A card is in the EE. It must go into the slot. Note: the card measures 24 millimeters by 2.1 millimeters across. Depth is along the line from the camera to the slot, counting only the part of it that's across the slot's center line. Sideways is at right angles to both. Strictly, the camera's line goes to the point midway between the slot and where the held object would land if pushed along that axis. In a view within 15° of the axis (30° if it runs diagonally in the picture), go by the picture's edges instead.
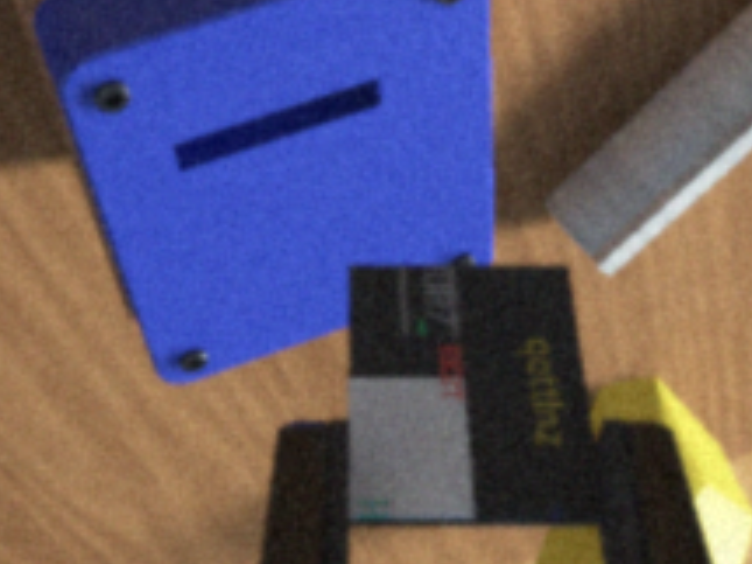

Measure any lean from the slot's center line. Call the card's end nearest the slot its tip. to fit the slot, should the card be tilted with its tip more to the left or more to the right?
left
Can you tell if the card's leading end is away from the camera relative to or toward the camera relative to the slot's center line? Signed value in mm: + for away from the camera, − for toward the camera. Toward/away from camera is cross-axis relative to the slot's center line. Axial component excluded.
4.8
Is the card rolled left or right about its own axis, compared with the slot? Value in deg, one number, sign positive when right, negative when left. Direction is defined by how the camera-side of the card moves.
6
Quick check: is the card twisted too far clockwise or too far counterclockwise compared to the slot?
clockwise
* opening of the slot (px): [279, 124]
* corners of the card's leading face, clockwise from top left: [347, 262], [568, 262], [565, 275], [347, 275]
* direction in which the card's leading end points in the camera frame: [0.00, -0.79, 0.62]
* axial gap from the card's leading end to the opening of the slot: 29.3 mm
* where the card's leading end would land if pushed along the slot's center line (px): [360, 110]
